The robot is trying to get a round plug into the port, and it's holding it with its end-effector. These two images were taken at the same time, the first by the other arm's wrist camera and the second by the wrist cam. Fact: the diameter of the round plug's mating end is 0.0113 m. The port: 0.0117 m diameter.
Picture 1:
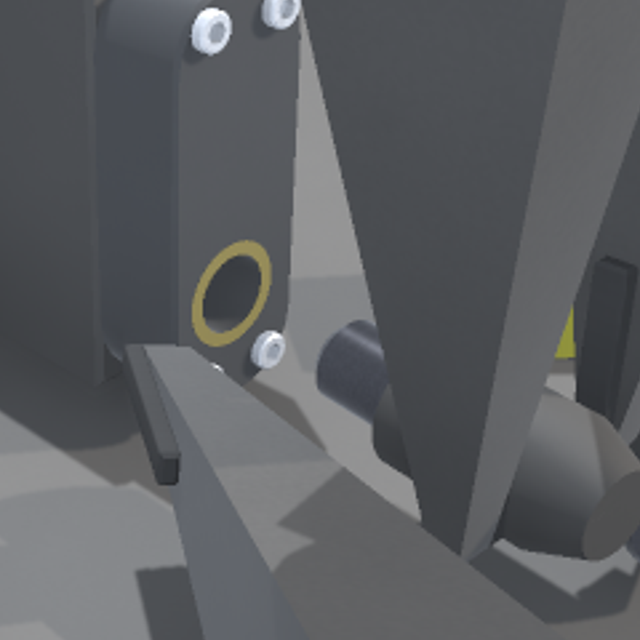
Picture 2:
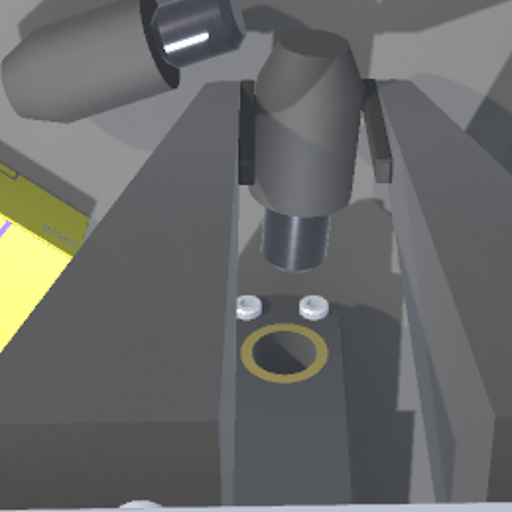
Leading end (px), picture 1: (338, 353)
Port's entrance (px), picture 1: (232, 293)
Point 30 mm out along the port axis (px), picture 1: (411, 377)
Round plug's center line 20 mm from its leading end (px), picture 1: (463, 426)
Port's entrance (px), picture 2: (284, 352)
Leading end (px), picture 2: (292, 259)
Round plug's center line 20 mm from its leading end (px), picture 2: (303, 157)
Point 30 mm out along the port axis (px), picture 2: (283, 211)
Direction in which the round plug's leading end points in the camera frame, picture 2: [-0.08, 0.92, 0.39]
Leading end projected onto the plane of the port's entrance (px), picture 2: (292, 351)
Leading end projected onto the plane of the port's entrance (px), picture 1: (224, 299)
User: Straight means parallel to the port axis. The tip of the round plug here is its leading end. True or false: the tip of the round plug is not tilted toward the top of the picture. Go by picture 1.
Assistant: False
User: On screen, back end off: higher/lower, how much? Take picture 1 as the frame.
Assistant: Lower, 4°
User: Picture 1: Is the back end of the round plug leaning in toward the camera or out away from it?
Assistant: toward
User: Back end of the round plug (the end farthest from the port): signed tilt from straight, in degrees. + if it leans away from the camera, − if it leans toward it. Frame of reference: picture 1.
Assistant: -3°
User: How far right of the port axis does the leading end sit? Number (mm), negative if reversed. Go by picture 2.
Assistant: 2
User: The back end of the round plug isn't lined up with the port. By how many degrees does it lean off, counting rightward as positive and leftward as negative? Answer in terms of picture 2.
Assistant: +5°
